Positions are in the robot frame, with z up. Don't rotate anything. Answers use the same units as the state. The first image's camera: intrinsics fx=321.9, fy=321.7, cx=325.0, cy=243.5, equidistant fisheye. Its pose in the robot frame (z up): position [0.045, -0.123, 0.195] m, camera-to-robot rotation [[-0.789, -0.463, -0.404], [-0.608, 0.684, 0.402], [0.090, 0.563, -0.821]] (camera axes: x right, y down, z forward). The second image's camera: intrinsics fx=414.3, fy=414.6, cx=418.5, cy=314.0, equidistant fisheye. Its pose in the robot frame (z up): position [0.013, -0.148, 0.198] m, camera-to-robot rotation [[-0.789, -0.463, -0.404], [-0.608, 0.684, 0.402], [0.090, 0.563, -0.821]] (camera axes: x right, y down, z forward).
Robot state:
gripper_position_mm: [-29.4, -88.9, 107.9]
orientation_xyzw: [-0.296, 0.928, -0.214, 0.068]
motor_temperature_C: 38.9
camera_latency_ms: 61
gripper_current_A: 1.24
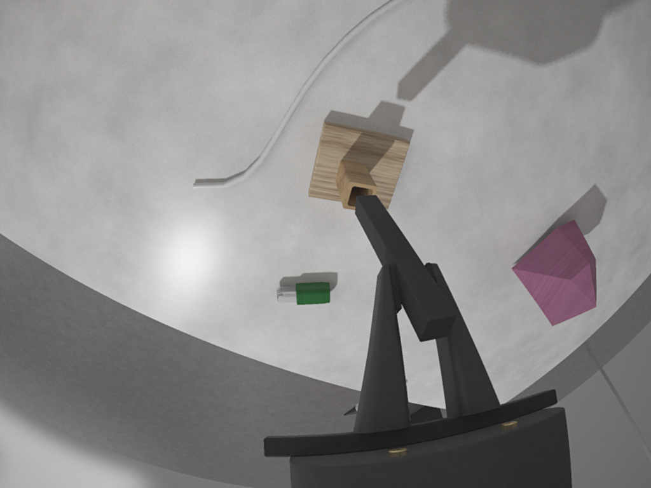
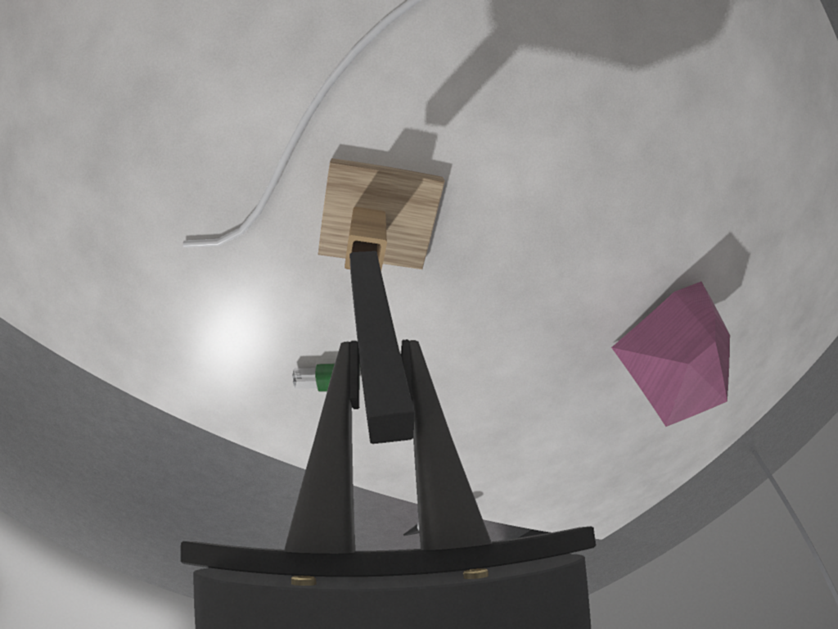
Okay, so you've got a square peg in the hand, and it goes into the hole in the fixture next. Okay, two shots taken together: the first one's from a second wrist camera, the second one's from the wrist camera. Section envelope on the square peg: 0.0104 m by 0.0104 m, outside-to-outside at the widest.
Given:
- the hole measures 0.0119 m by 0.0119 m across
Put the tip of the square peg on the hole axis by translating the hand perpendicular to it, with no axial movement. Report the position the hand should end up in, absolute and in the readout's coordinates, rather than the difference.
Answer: [-31.4, -86.5, 107.9]
